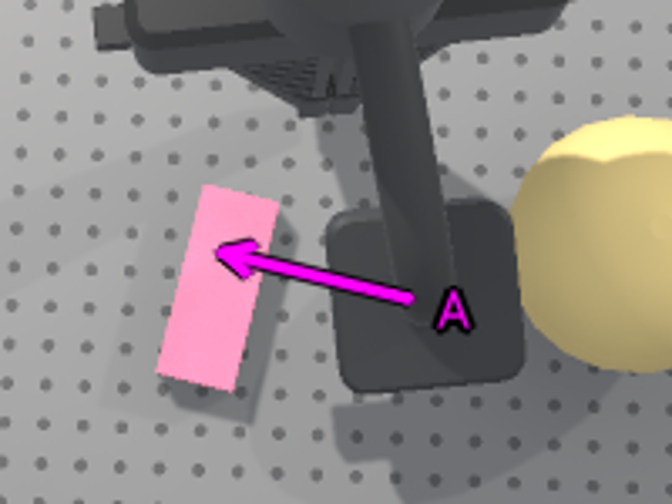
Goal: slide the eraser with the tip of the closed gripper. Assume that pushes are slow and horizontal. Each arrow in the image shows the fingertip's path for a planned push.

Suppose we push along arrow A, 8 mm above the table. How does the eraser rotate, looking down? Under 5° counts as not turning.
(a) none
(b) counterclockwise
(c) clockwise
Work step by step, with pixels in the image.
The push goes from [408, 298] to [222, 253].
In the image, it goes mostly left.
The center of mass is at [218, 289].
The push's line passes above the center of mass.
Pushing left, above the center of mass, turns it counterclockwise.
Answer: b
